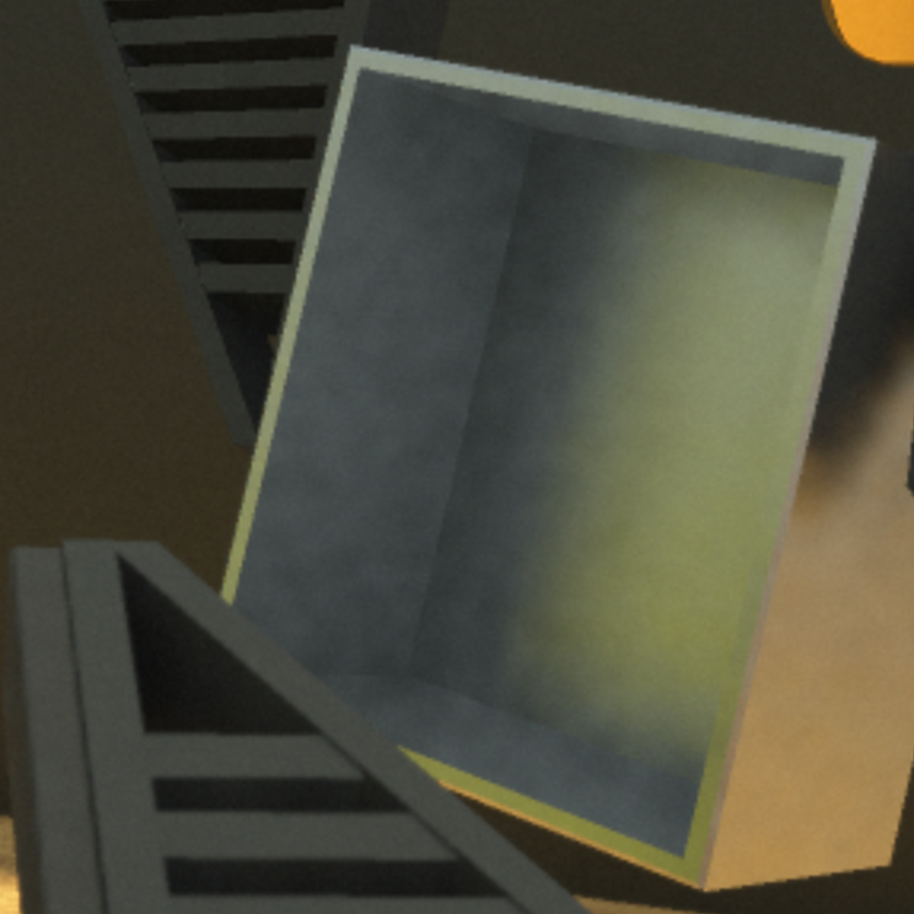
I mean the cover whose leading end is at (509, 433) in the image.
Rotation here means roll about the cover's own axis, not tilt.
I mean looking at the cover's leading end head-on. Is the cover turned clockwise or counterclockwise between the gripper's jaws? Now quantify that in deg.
Clockwise, 11°

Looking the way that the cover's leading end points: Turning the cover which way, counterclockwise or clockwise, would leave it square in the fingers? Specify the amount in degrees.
Clockwise, 11°

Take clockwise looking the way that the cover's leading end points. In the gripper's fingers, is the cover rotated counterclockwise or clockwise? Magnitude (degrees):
Counterclockwise, 11°

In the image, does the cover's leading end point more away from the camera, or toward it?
Toward

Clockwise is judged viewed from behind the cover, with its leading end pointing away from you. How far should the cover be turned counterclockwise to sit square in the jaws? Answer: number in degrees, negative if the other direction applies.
-11
